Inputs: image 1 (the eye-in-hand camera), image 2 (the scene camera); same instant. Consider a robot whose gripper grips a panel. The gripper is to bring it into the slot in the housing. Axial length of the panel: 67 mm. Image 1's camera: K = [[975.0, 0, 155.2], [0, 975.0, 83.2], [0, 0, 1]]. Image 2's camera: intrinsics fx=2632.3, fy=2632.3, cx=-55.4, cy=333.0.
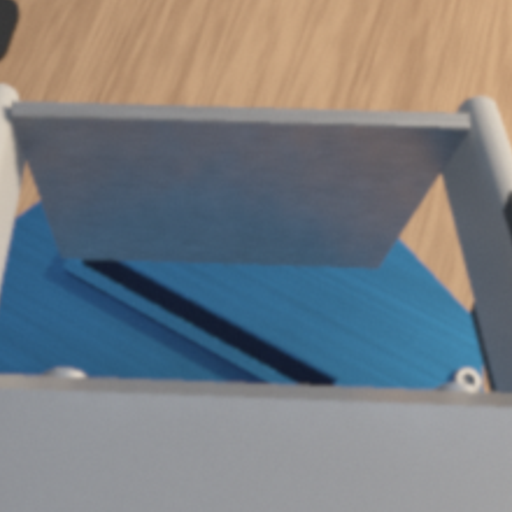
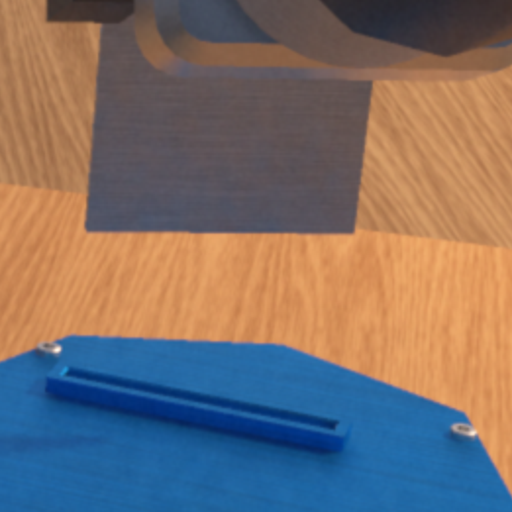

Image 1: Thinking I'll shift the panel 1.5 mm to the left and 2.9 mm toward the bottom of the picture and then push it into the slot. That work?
Not yet. Roll the panel 27 deg clockwise, as seen from its upper end. Then make that move, and push it straight in.
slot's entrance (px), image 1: x=204, y=319
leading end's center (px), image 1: x=218, y=257
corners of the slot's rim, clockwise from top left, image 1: x=90, y=245, x=335, y=379, x=326, y=398, x=79, y=262
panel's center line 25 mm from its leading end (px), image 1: x=224, y=215
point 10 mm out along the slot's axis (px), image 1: x=205, y=308
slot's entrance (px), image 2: x=198, y=397
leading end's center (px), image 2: x=219, y=231
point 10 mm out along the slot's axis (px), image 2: x=202, y=357
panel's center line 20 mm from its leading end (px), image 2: x=228, y=147
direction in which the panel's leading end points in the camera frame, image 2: [-0.06, 0.92, 0.38]
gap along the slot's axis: 39.6 mm
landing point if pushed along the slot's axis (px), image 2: x=201, y=392
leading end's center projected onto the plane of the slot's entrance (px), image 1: x=210, y=306
